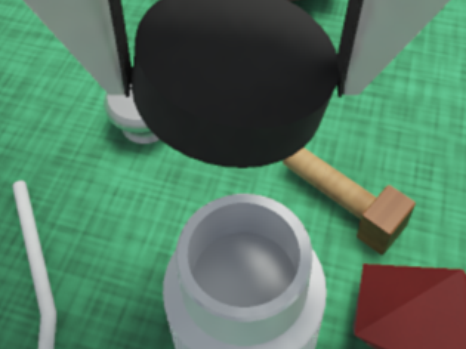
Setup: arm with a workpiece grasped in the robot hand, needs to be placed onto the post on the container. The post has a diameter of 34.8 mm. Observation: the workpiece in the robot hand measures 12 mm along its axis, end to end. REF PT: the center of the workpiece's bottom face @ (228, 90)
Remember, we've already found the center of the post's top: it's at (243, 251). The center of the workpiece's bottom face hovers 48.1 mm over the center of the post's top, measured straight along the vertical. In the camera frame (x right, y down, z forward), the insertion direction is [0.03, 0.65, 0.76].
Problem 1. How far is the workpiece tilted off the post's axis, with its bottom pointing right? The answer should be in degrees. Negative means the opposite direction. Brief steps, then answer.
Bottom at (228, 90)
10 mm back along its center line: (236, 55)
If it were straight, that would be at (227, 57)
The difference has a component of 9.6 px right
At about 5.1 px/mm, that's 9.6 / 5.1 = 1.9 mm
Its back end leans asin(1.9 / 10) = 11° that way, so its bottom points left
So: -11
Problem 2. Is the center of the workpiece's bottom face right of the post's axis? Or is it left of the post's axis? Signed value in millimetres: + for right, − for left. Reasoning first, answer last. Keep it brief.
Bottom at (228, 90), post at (243, 251)
Gap along the axis ≈ 48.1 mm
Pushed straight on, it lands at (232, 208)
Its miss has a component of 9.6 px left
Scale that way ≈ 3.86 px/mm
Offset = 9.6 / 3.86 = 2.5 mm
So: -2.5
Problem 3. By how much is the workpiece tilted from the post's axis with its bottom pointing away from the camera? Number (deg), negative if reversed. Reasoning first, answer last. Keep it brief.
If it were straight, the workpiece would be seen about 41° from end-on
It's seen about 44° from end-on
Its back end leans 44 - 41 = 3° away from the camera, so its bottom points toward the camera
So: -3
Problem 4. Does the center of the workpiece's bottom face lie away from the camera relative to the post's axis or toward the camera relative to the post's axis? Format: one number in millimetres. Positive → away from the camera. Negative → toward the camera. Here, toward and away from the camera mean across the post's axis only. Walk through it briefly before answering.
Bottom at (228, 90), post at (243, 251)
Gap along the axis ≈ 48.1 mm
Pushed straight on, it lands at (232, 208)
Its miss has a component of 43.9 px away from the camera
Scale that way ≈ 3.49 px/mm
Offset = 43.9 / 3.49 = 12.6 mm
So: 12.6
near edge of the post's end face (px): (245, 317)
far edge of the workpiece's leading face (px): (226, 26)
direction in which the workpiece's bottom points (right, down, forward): [-0.16, 0.68, 0.72]
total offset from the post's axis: 12.8 mm
